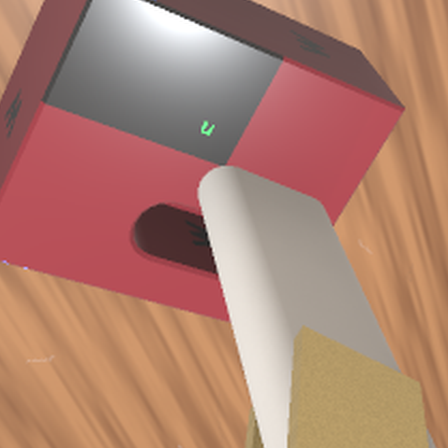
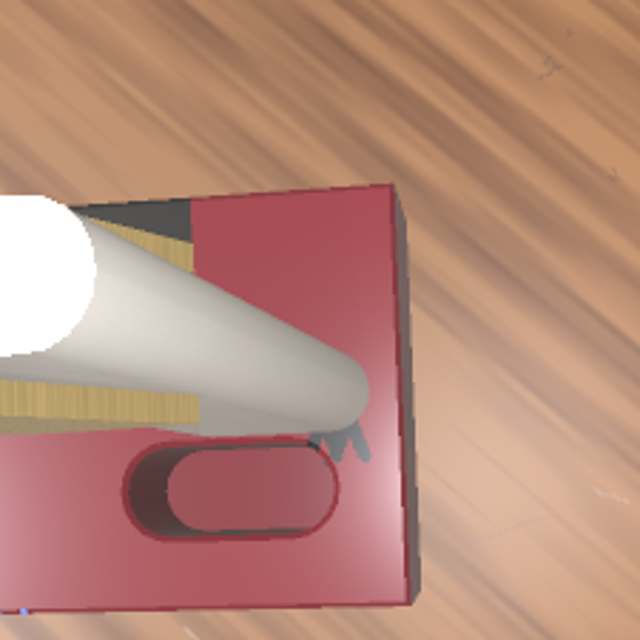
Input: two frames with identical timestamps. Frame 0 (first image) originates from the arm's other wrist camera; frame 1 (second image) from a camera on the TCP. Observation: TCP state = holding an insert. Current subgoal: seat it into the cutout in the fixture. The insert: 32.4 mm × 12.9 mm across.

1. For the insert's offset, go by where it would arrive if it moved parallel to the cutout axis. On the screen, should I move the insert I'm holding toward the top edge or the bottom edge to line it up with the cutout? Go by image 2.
bottom
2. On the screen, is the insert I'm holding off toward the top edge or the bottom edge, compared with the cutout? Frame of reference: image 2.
top
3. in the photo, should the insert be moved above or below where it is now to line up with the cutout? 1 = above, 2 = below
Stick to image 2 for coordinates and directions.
2
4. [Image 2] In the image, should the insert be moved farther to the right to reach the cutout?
No
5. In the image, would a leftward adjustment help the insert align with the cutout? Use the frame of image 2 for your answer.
Yes
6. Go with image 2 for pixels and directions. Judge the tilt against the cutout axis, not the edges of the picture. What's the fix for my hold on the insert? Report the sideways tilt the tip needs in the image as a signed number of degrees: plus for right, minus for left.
-6°
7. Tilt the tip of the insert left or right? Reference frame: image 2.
Left
